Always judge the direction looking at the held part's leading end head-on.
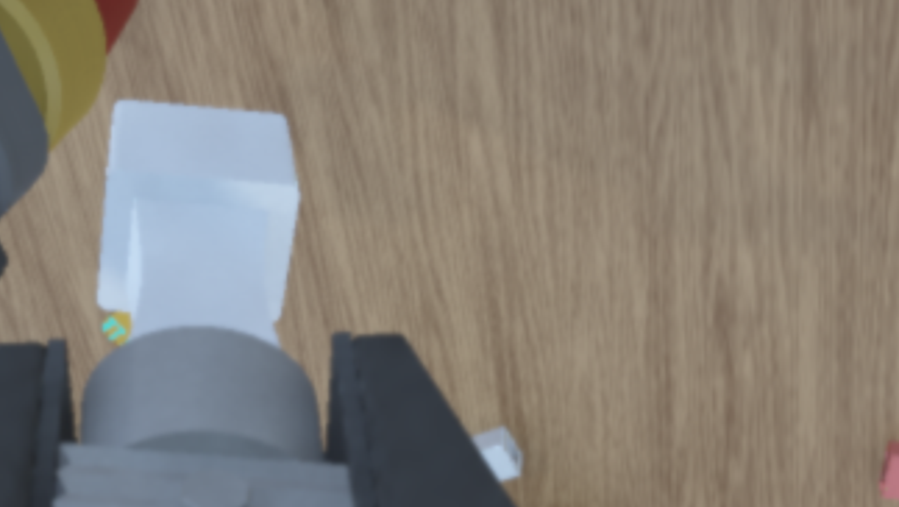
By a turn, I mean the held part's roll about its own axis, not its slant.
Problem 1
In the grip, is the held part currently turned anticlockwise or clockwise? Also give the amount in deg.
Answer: 7 degrees anticlockwise
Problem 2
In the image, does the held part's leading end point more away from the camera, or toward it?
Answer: Away
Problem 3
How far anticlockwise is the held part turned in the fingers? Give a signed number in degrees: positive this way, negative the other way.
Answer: 7
